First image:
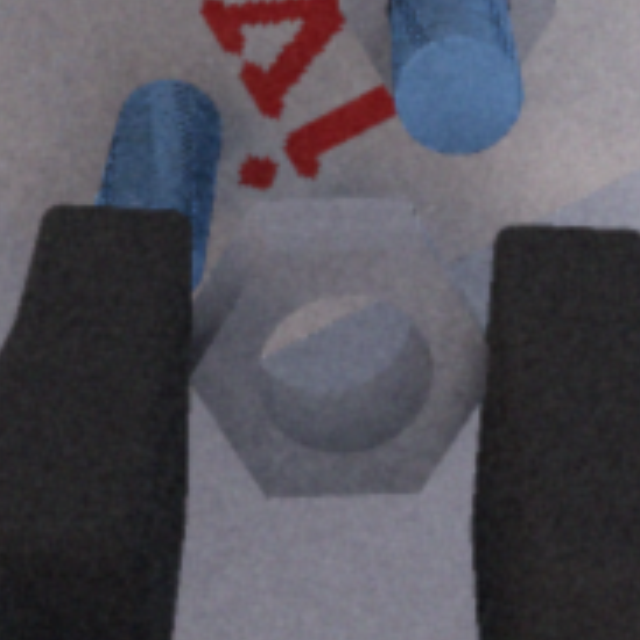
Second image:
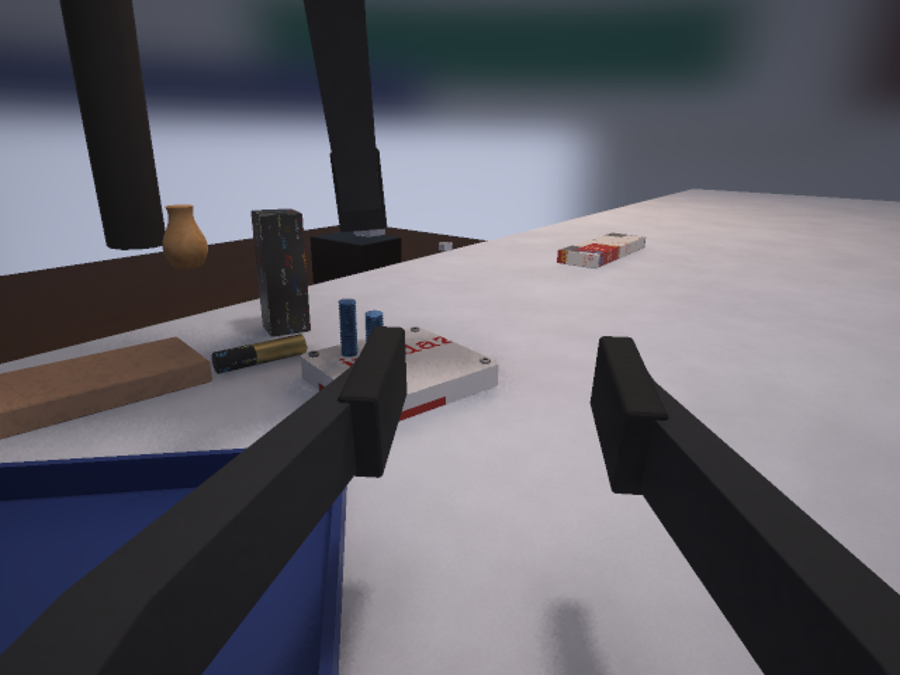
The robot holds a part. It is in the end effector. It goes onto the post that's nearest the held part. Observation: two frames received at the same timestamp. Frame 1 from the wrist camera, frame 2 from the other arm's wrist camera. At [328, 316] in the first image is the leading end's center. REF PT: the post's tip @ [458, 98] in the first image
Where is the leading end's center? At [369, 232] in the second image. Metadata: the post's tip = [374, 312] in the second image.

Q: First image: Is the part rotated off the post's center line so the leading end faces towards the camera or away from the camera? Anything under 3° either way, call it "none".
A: none
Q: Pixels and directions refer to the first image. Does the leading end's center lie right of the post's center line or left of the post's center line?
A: left
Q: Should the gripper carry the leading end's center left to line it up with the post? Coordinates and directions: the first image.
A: no
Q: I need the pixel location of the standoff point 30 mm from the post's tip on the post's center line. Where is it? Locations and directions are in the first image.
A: [481, 287]
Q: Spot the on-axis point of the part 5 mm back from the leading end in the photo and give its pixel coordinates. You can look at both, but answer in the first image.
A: [340, 359]
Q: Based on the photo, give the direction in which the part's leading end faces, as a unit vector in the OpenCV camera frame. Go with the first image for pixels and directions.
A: [-0.04, -0.38, 0.92]
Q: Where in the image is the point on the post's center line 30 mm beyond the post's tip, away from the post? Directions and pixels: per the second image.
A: [371, 241]
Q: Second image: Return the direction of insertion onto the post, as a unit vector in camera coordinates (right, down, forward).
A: [-0.02, 0.94, 0.34]
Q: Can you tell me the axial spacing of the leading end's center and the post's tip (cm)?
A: 3.26
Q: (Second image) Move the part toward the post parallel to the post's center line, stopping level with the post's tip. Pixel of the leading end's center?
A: [371, 307]
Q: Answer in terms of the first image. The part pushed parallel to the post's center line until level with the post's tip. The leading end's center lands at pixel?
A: [333, 106]
